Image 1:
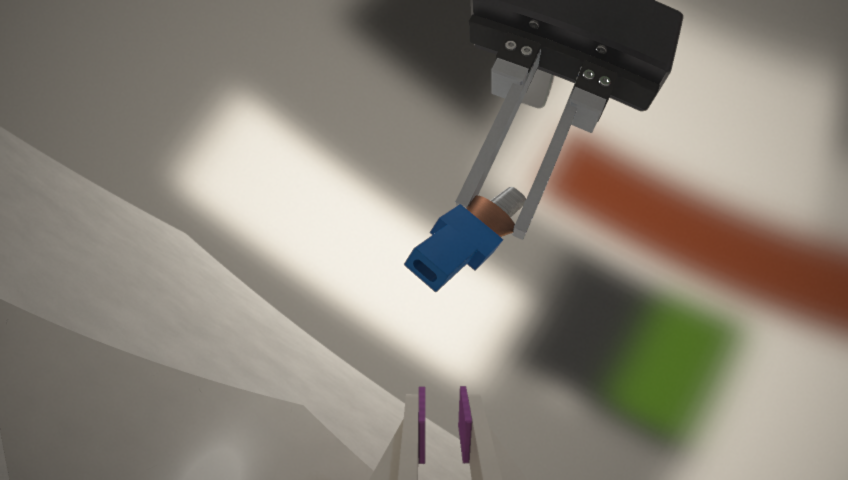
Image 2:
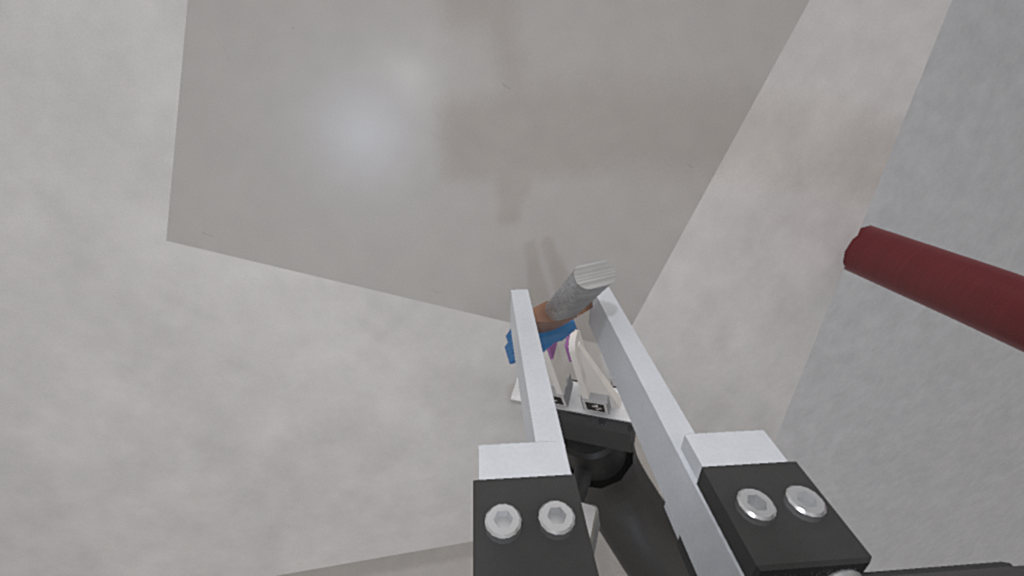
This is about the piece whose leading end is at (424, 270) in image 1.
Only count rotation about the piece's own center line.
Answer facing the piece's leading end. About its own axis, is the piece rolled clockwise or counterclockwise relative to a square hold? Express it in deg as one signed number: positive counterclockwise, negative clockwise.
-14
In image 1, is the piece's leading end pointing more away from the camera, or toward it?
toward
